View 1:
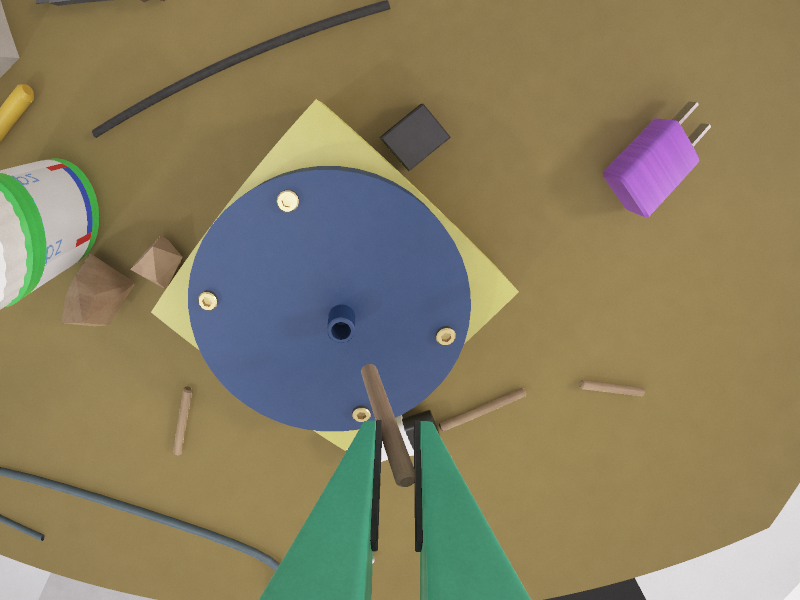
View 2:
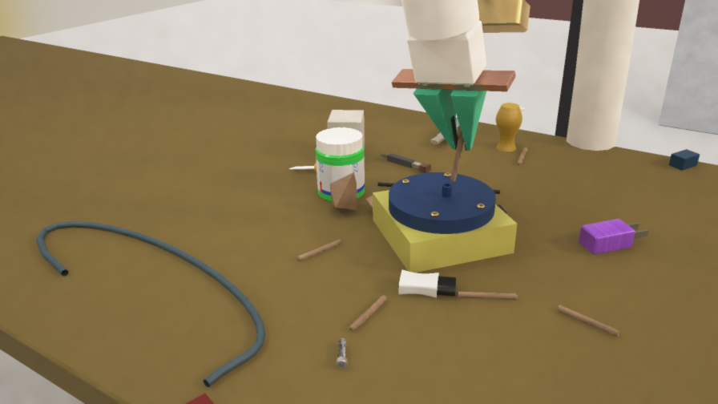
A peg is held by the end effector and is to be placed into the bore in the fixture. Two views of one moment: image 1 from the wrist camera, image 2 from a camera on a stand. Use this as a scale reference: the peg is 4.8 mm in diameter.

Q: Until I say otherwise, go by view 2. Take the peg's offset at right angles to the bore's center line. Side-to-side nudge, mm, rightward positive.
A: -4.5 mm

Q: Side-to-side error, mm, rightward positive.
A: 4.5 mm

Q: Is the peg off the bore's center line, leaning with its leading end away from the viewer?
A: Yes

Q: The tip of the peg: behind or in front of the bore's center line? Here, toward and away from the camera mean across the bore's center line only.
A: In front

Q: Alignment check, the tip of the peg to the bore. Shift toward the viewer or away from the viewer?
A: Away

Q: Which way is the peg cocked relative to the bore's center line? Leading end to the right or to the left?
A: Left

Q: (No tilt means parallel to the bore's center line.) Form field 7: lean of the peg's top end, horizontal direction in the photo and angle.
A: Right, 7.4°
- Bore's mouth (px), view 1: (340, 331)
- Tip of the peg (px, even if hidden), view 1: (368, 369)
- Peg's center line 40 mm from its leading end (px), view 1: (400, 462)
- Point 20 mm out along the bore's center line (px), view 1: (339, 364)
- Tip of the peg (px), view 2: (452, 180)
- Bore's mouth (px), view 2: (447, 185)
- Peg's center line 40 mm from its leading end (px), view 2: (461, 138)
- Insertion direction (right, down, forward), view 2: [0.02, 0.89, 0.46]
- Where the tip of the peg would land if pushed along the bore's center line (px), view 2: (452, 190)
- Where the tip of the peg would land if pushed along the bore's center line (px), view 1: (367, 353)

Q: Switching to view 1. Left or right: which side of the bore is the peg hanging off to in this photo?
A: right

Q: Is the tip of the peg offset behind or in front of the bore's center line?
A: Behind
